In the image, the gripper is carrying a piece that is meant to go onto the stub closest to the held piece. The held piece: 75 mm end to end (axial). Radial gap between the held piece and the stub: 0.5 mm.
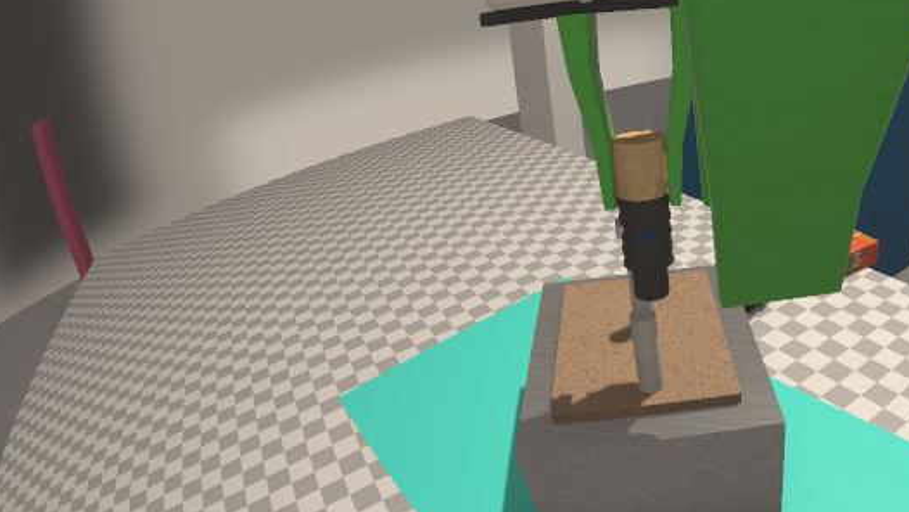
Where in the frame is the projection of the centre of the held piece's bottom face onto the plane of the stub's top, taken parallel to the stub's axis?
[653, 304]
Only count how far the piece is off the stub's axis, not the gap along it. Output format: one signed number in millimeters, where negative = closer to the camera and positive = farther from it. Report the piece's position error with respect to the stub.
8.6
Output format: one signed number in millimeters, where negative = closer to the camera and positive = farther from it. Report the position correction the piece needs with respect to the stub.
-8.6
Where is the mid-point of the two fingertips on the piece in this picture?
[644, 199]
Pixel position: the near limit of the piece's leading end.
[653, 301]
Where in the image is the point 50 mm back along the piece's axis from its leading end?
[642, 192]
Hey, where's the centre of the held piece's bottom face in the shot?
[652, 293]
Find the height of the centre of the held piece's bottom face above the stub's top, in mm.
6.2 mm
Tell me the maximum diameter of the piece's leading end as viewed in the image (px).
35 px
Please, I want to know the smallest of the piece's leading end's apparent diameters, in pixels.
17 px
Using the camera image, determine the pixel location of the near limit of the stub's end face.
[643, 322]
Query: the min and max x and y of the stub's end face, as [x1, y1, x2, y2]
[629, 308, 655, 322]
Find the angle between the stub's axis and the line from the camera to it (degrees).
58 degrees
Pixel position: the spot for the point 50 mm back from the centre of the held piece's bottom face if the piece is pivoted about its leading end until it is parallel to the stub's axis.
[642, 193]
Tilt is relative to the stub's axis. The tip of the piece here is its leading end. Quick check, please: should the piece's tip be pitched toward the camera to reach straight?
No
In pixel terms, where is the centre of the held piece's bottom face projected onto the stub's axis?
[640, 303]
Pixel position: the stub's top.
[642, 315]
